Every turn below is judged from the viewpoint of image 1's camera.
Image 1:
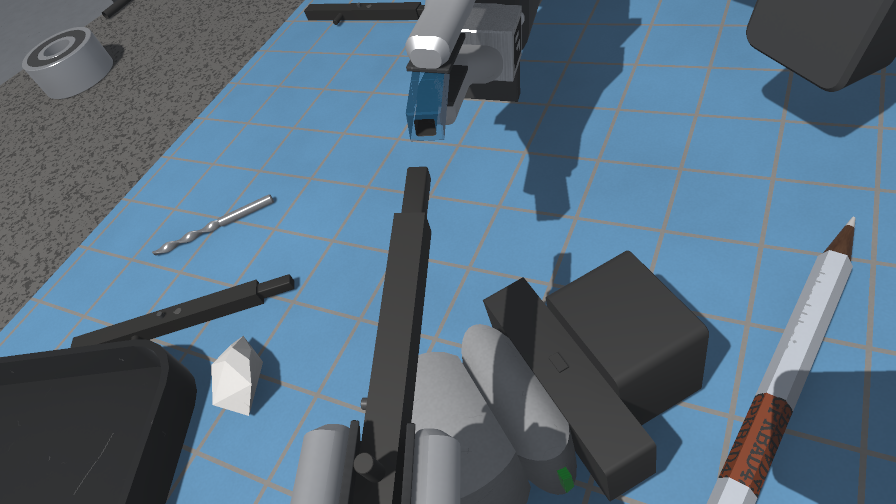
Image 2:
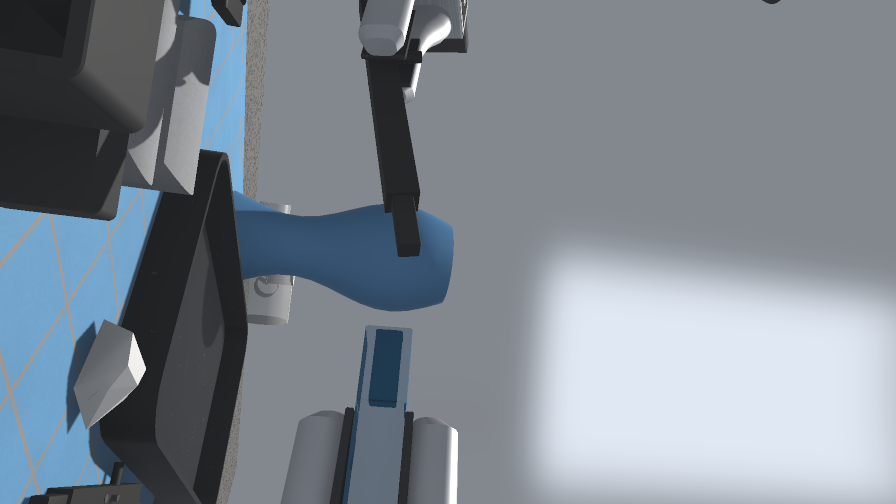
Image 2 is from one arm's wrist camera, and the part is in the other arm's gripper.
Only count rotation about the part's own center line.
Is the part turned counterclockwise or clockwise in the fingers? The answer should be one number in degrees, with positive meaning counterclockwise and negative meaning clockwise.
13
